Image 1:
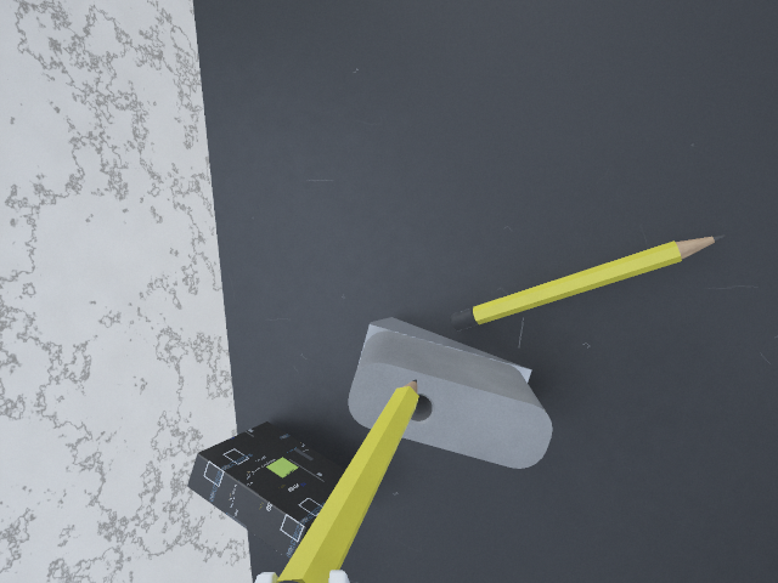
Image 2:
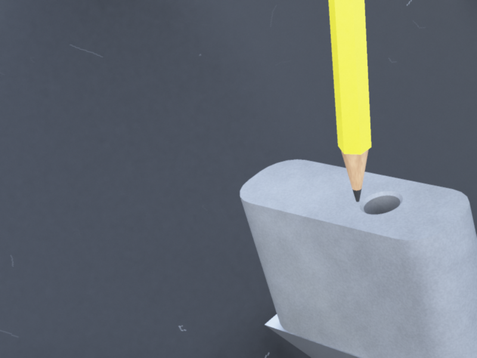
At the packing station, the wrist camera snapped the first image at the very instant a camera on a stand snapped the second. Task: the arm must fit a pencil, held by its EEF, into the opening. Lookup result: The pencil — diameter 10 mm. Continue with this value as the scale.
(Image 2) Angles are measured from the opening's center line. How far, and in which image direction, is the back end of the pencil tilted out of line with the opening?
9° to the right
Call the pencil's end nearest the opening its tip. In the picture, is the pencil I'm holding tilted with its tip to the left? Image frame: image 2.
Yes
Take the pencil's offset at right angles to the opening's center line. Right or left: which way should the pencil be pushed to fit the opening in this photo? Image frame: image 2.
It should be pushed to the right.
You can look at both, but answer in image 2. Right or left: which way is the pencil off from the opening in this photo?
It's off to the left.
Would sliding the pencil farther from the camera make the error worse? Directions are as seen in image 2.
No
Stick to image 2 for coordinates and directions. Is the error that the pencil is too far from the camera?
No
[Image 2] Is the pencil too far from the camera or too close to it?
Too close to the camera, by 15 mm.
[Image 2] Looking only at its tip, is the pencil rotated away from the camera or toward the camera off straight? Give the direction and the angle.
Away from the camera, 5°
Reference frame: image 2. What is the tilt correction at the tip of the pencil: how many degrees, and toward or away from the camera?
5° toward the camera
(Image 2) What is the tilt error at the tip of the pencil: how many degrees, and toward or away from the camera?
5° away from the camera
